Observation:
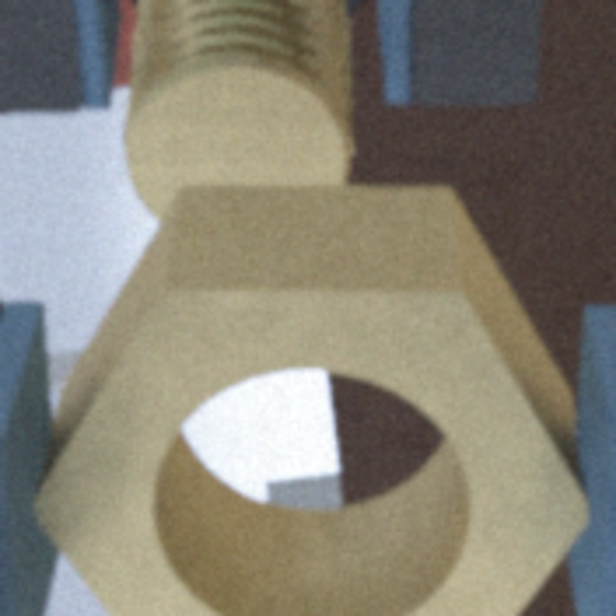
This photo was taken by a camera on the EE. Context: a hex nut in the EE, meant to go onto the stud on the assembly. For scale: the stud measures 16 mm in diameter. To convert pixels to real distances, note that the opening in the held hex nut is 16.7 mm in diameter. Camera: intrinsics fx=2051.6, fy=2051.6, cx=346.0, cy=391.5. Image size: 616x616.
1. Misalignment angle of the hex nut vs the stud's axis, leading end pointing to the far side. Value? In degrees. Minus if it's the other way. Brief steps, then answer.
Leading end at [316, 387]
10 mm back along its center line: [313, 476]
If it were straight, that would be at [318, 500]
The difference has a component of 22.8 px to the near side
At about 14.03 px/mm, that's 22.8 / 14.03 = 1.6 mm
Its back end leans asin(1.6 / 10) = 9° that way, so its leading end points to the far side
So: 9
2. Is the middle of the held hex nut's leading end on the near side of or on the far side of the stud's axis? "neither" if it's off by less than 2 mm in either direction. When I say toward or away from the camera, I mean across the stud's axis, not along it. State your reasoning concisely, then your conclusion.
Leading end at [316, 387], stud at [237, 161]
Gap along the axis ≈ 25.2 mm
Pushed straight on, it lands at [312, 159]
Its miss has a component of 2.4 px to the near side
Scale that way ≈ 12.64 px/mm
Offset = 2.4 / 12.64 = 0.2 mm
So: neither
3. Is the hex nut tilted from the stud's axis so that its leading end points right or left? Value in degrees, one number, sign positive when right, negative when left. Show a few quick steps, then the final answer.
Leading end at [316, 387]
10 mm back along its center line: [313, 476]
If it were straight, that would be at [318, 500]
The difference has a component of 5.6 px left
At about 18.48 px/mm, that's 5.6 / 18.48 = 0.3 mm
Its back end leans asin(0.3 / 10) = 2° that way, so its leading end points right
So: 2
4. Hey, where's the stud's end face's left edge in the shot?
[130, 159]
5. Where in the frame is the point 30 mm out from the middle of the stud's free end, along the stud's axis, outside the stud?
[227, 441]
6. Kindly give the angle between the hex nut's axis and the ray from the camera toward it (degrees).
29°
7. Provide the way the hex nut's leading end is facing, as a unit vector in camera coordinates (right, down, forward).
[0.00, -0.48, 0.88]
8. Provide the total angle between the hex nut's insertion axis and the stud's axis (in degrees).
10°
